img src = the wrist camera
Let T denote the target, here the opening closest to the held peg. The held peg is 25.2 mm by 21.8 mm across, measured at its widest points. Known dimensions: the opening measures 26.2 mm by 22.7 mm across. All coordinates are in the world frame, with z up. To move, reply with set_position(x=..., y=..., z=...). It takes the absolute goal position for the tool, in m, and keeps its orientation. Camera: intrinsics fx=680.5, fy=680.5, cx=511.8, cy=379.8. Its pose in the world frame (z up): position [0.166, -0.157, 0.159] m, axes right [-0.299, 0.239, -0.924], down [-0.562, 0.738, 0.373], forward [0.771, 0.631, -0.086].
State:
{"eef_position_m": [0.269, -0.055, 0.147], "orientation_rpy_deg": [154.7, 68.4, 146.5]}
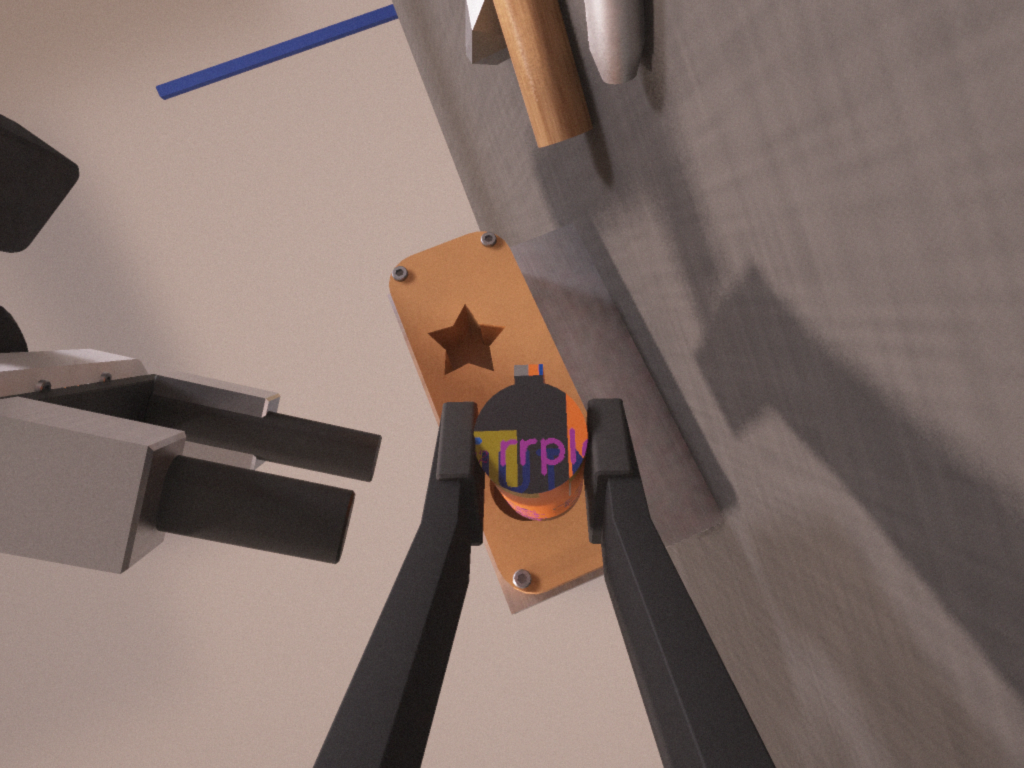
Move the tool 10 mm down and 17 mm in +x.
set_position(x=0.286, y=-0.055, z=0.137)
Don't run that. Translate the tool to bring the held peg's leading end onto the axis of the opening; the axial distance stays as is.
set_position(x=0.273, y=-0.058, z=0.150)
